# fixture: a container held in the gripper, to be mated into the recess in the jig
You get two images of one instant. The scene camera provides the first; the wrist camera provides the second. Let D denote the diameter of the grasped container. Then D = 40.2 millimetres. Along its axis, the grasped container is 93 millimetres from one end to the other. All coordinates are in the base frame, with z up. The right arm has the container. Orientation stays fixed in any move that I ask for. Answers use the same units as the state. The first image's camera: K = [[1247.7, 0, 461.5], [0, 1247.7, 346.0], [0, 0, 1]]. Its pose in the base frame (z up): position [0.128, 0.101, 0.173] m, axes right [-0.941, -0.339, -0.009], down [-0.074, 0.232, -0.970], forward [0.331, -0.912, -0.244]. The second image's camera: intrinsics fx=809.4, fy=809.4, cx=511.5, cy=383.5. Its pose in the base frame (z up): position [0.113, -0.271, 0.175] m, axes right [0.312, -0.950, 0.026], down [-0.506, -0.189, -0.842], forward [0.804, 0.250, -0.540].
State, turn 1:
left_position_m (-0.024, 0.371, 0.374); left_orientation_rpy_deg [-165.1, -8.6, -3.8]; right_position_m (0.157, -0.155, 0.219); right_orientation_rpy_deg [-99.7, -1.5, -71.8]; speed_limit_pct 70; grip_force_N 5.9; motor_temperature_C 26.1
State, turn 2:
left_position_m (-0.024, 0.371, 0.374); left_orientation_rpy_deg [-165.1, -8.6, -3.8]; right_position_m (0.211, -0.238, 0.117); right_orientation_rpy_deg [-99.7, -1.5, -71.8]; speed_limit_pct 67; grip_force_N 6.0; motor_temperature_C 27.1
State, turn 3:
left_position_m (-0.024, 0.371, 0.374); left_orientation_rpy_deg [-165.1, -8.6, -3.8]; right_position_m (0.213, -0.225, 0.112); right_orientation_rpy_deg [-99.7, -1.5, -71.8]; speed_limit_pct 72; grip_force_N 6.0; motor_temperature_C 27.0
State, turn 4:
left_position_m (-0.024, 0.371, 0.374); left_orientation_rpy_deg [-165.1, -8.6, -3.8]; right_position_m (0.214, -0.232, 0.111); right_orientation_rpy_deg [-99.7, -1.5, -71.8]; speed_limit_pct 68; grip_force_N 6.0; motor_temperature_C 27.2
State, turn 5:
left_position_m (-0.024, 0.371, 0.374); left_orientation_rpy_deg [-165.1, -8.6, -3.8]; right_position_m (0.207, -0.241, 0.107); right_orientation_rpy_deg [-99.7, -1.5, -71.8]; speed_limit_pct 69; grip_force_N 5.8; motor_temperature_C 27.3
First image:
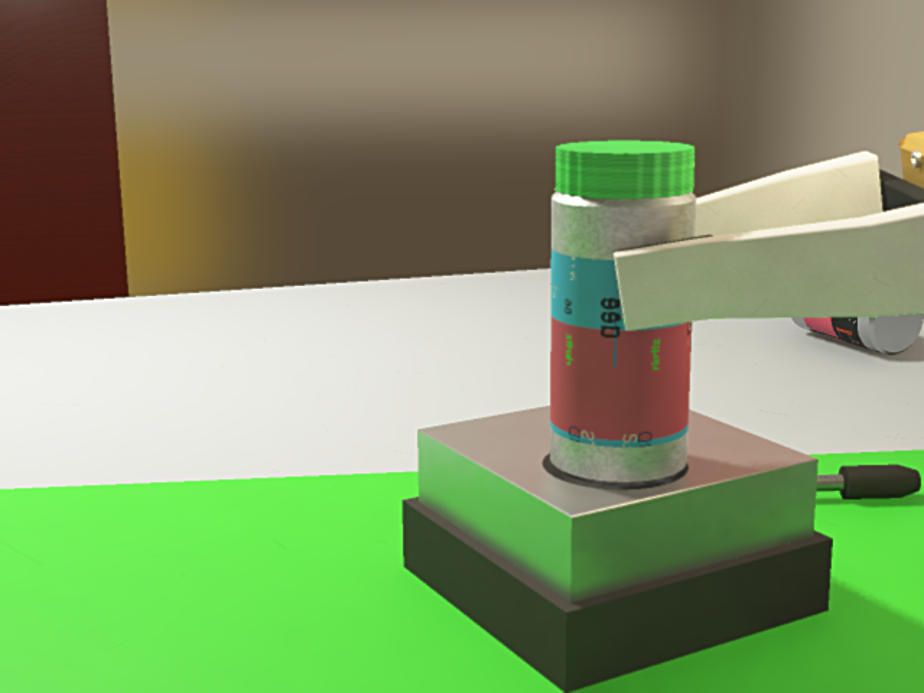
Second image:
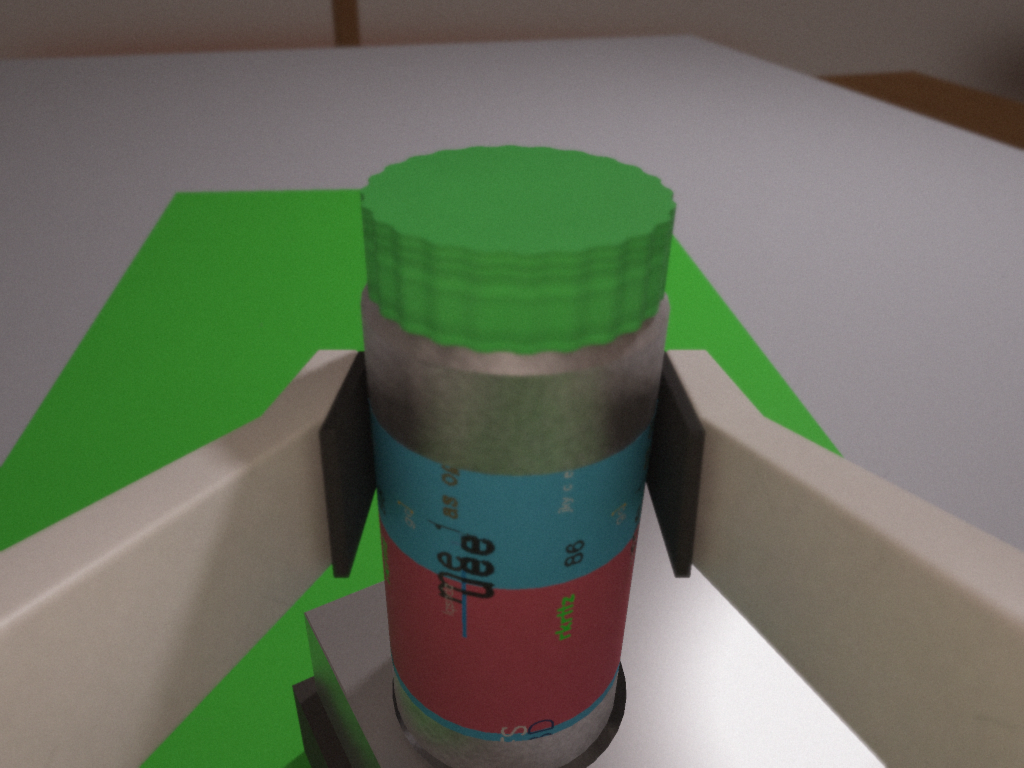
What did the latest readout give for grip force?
5.8 N
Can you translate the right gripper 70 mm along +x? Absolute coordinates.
(0.277, -0.241, 0.107)
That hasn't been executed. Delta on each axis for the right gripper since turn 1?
(0.050, -0.086, -0.112)
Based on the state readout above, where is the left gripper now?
(-0.024, 0.371, 0.374)
